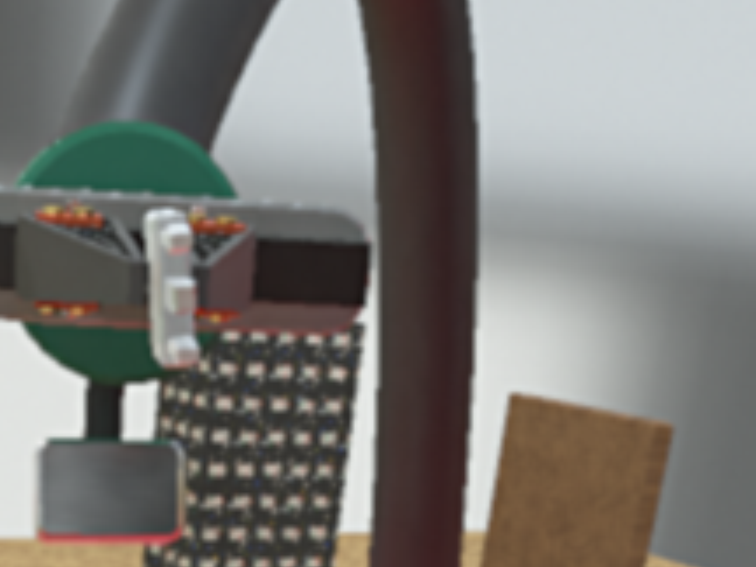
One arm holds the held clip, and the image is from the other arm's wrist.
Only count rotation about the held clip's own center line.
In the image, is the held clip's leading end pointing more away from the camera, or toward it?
toward

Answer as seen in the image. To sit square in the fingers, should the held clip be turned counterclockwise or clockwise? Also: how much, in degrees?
7° clockwise
